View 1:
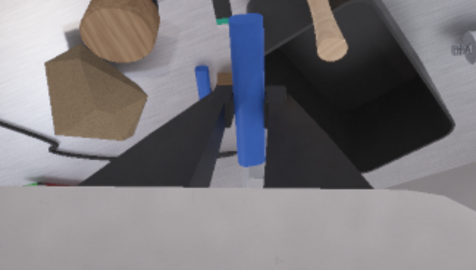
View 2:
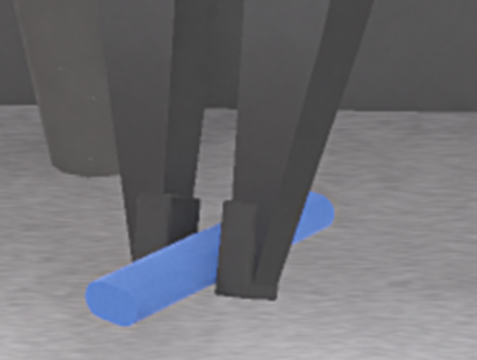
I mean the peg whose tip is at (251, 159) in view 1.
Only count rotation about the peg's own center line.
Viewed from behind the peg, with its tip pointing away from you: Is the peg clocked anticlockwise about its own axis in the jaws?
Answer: Yes

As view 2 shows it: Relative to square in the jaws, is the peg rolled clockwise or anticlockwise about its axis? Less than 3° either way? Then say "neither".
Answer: Clockwise

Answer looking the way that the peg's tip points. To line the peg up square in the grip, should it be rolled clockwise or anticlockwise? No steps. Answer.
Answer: Clockwise
